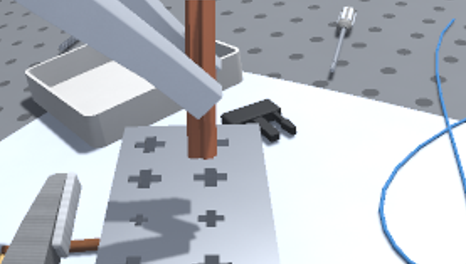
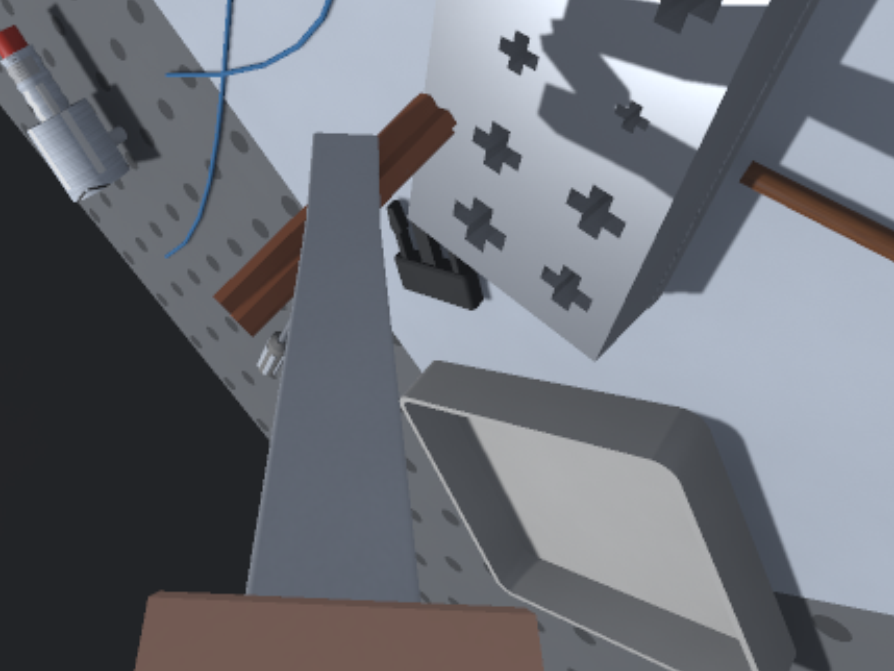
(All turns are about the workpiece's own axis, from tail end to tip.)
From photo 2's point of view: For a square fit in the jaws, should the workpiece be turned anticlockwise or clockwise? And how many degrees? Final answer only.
29° clockwise
